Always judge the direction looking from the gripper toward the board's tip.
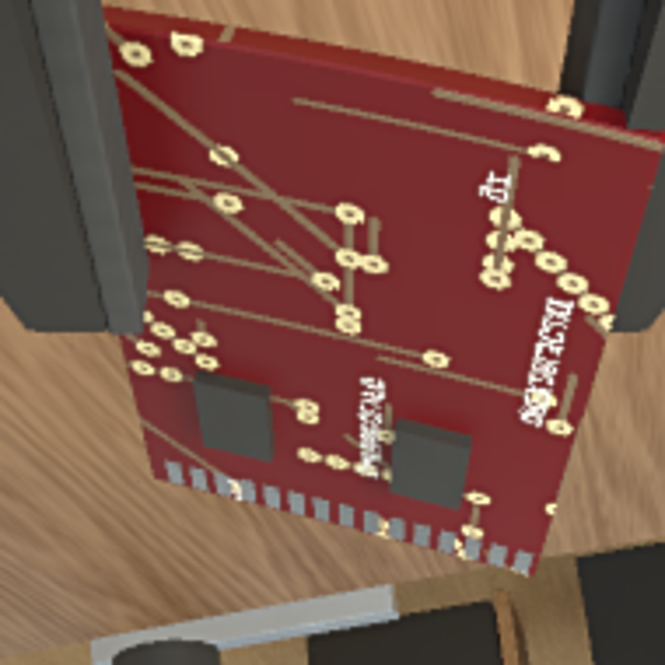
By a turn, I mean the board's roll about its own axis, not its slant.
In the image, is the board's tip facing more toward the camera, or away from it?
away
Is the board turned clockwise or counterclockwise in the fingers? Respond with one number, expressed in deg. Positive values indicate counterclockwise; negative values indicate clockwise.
-16.0
